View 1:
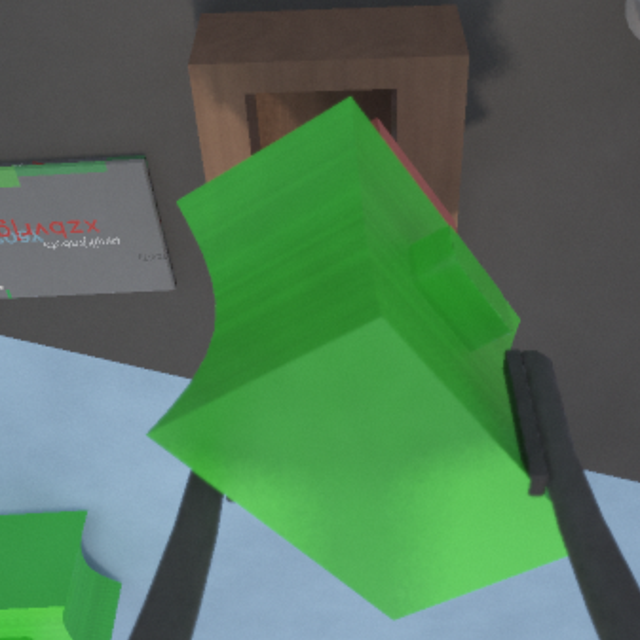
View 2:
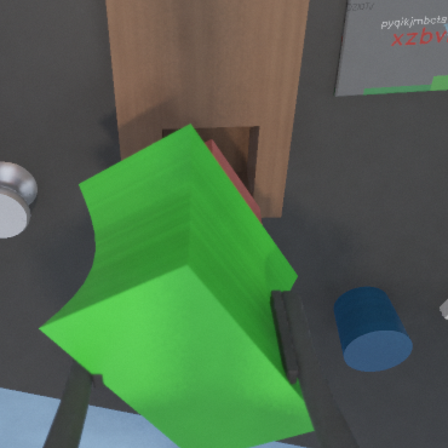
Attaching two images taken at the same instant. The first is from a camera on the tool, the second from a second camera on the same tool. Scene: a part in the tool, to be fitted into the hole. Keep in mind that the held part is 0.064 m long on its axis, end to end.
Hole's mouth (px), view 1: [323, 154]
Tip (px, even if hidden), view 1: [352, 202]
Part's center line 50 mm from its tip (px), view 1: [378, 411]
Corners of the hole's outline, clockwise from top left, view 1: [244, 93], [397, 88], [395, 209], [257, 213]
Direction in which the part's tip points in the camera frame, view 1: [-0.05, -0.63, 0.77]
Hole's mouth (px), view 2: [209, 167]
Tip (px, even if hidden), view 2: [194, 192]
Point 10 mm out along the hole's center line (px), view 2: [212, 186]
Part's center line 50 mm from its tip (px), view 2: [193, 326]
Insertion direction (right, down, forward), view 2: [0.00, -0.64, 0.77]
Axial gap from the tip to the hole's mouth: 14 mm
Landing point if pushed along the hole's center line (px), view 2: [192, 164]
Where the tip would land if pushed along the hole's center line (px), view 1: [351, 158]

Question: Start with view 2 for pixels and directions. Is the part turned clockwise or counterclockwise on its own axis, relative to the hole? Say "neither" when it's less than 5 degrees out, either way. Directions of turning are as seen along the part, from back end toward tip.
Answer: Counterclockwise

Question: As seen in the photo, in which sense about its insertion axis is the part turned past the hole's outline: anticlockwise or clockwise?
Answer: anticlockwise

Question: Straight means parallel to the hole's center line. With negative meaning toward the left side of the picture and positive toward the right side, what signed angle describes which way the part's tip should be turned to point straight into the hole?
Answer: -3°

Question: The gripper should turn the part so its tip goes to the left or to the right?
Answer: So the tip goes to the left.

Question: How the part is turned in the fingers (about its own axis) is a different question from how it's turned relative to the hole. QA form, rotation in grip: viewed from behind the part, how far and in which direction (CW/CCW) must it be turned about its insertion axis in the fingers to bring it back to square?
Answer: 31° CW

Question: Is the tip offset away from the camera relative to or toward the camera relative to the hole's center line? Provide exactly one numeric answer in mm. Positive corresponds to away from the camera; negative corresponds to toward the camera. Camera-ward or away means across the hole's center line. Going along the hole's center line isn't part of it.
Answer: -2

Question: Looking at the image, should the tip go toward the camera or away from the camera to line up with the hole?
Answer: Away
